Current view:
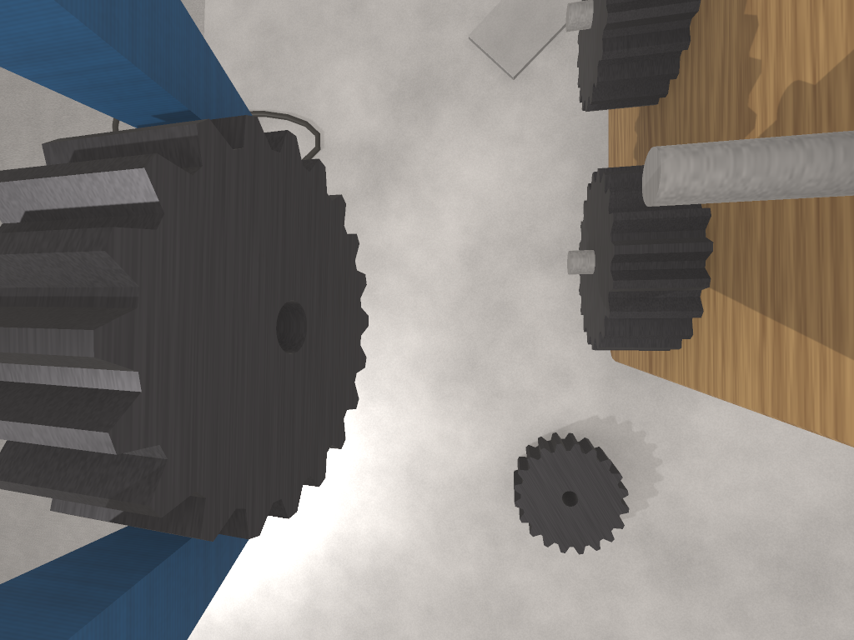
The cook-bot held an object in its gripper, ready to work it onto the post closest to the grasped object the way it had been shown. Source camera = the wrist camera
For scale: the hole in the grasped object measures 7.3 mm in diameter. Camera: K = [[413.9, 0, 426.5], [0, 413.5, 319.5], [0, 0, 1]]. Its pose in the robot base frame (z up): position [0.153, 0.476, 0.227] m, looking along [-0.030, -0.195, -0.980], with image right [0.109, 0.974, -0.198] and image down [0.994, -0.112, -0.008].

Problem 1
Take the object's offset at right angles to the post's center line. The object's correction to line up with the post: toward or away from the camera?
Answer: Away
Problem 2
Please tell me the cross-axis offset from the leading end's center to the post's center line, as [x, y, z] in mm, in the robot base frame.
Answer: [-18.5, 2.0, -4.1]
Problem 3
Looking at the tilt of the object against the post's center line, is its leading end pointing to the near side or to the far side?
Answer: Near side
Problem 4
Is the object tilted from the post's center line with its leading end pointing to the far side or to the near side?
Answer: Near side
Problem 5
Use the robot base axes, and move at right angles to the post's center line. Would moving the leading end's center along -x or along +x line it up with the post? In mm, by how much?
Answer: 18.5 mm -x
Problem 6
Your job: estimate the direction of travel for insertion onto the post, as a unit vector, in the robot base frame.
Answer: [0.11, 0.99, 0.00]
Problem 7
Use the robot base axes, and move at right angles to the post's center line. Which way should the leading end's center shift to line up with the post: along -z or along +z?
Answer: -z
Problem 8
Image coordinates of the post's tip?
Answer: [650, 177]
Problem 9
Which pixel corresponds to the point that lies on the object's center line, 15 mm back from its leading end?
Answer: [201, 325]
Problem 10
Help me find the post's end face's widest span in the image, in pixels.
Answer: 60
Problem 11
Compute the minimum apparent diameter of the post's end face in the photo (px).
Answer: 18
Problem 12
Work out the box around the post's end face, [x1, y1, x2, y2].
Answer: [642, 146, 660, 206]
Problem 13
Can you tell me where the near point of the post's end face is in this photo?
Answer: [660, 171]
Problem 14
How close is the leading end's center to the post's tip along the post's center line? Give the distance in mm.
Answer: 46.3 mm
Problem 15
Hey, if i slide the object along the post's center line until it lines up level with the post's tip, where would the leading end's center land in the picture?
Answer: [664, 326]
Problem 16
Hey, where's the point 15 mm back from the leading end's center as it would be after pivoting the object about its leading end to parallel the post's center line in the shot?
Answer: [196, 327]
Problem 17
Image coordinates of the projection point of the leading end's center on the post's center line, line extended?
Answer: [307, 200]
